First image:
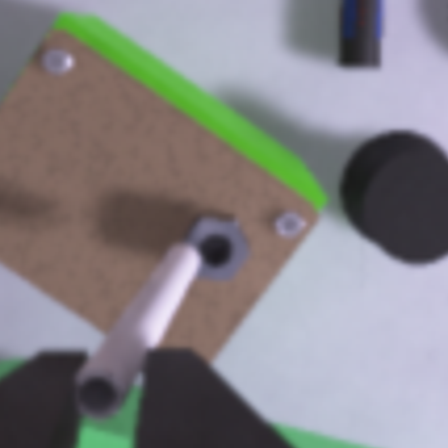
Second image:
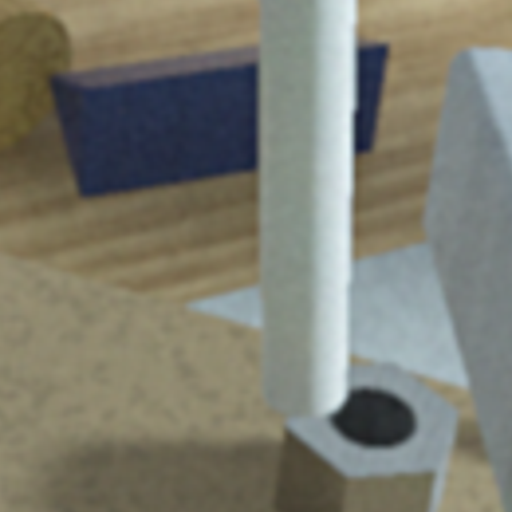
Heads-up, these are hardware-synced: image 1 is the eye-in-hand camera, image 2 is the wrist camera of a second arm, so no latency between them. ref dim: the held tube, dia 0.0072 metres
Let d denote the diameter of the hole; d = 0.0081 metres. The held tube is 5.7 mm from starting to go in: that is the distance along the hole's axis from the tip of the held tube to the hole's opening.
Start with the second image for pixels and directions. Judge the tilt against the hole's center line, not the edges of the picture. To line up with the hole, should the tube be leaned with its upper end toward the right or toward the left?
Its upper end should be leaned toward the right.
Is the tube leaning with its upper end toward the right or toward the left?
Its upper end is leaning toward the left.
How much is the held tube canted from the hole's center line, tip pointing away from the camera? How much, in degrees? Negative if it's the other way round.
-0.2
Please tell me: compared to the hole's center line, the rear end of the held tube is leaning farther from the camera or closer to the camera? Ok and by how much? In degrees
Farther, 0.2°
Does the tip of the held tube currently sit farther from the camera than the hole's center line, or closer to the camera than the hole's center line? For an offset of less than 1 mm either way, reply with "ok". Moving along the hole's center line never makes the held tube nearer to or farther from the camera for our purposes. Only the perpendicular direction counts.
Closer
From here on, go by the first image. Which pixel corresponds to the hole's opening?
(215, 250)
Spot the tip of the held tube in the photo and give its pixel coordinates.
(182, 259)
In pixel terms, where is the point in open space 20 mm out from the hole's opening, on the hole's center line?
(216, 271)
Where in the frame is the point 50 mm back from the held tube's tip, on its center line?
(149, 311)
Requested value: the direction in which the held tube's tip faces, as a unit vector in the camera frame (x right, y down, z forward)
[0.09, -0.19, 0.98]
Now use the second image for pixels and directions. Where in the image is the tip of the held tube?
(303, 389)
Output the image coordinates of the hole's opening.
(372, 417)
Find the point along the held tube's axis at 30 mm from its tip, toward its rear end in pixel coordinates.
(305, 108)
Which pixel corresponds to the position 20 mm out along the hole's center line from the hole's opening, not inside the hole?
(402, 246)
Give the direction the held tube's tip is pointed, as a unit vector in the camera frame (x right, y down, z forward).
[0.07, 0.81, 0.59]
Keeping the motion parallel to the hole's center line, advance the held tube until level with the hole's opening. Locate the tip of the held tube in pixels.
(296, 436)
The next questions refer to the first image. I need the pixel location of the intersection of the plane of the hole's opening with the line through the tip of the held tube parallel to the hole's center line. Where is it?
(183, 254)
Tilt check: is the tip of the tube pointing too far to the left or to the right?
right
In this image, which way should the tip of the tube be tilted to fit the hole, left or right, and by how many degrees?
Left, 5.2 degrees
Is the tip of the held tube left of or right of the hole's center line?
Left
